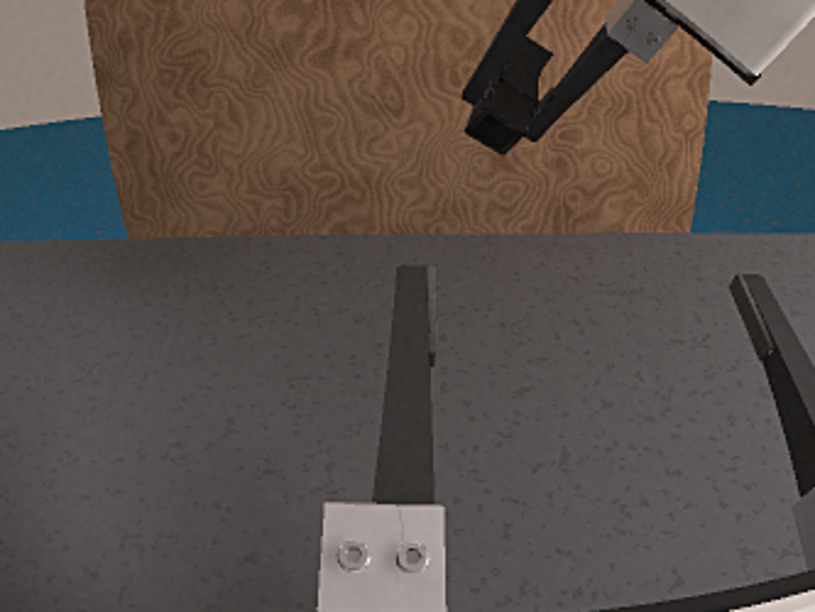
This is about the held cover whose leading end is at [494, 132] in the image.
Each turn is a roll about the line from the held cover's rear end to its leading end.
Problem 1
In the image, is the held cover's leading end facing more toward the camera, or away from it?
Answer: Toward

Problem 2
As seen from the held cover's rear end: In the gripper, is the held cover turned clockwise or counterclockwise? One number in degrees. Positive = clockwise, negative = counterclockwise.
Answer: 0
